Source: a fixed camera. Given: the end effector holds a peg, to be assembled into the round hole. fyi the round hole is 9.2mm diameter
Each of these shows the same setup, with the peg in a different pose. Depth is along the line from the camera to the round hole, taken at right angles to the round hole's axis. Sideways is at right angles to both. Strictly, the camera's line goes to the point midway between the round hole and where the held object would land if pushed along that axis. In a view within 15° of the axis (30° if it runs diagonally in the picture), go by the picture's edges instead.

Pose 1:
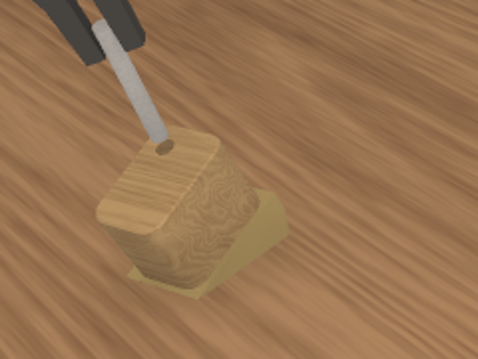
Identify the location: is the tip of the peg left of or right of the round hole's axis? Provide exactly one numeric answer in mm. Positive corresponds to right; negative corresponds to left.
1.0

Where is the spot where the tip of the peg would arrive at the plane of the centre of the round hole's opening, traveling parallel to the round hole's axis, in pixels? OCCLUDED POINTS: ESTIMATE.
[167, 147]

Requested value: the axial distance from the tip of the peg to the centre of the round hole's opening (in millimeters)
7.0 mm

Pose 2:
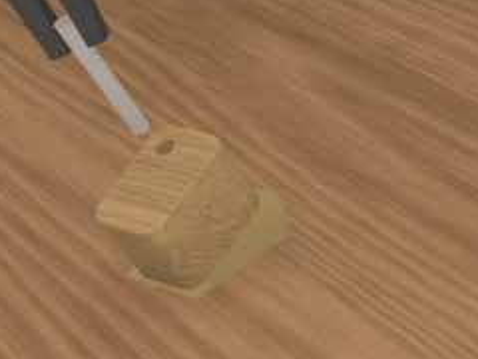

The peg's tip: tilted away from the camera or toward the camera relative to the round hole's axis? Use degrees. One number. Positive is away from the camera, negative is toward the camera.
0

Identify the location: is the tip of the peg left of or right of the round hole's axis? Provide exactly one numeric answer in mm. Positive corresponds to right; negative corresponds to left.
-3.4

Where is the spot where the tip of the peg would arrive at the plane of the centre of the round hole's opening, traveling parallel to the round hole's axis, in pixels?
[154, 146]

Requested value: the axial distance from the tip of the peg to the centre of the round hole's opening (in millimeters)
11.9 mm

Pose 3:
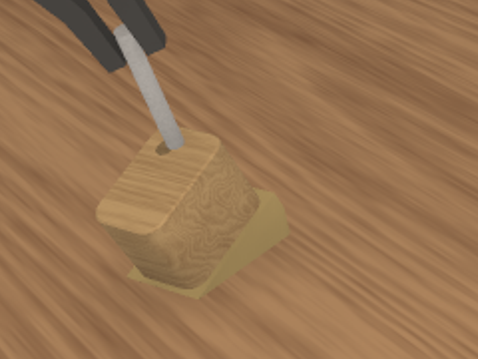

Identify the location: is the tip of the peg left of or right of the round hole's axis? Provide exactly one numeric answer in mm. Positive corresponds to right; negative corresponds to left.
5.0

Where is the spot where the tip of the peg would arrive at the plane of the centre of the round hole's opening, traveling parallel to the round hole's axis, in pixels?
[176, 144]

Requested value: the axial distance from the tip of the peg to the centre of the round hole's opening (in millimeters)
0.8 mm

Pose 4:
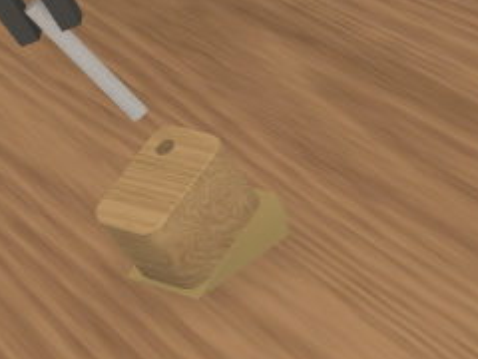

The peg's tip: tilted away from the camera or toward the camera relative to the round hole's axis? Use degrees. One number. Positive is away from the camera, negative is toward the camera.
-17

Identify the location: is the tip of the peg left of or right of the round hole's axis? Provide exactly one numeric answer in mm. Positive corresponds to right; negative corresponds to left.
-0.3

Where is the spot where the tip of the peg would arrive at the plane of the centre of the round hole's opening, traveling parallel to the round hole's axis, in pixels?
[164, 147]

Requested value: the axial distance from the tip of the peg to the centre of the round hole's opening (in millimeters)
21.5 mm
